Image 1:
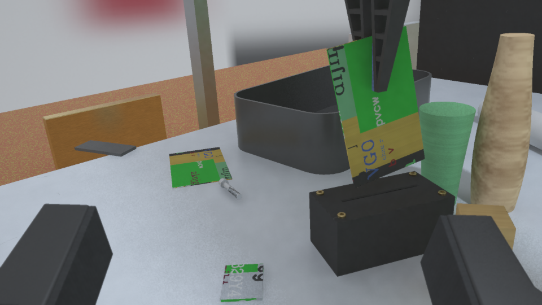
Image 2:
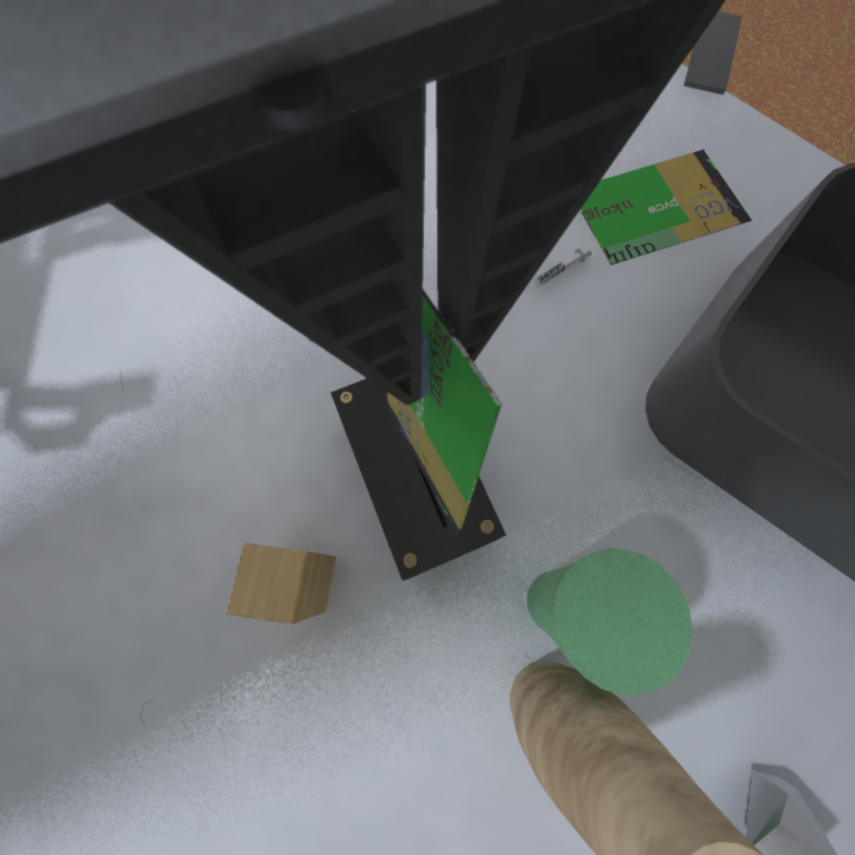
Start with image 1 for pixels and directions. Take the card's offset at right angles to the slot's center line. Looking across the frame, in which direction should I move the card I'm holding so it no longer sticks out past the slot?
To the left.
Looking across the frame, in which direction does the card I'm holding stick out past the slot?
To the right.
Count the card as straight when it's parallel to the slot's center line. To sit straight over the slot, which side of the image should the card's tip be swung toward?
Left
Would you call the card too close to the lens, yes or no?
No
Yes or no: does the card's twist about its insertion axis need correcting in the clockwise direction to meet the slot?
Yes
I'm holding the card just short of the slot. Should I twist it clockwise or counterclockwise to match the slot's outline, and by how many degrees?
Clockwise, 5 degrees.
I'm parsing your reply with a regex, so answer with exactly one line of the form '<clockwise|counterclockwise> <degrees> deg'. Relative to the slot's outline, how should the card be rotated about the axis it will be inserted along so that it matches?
clockwise 5 deg
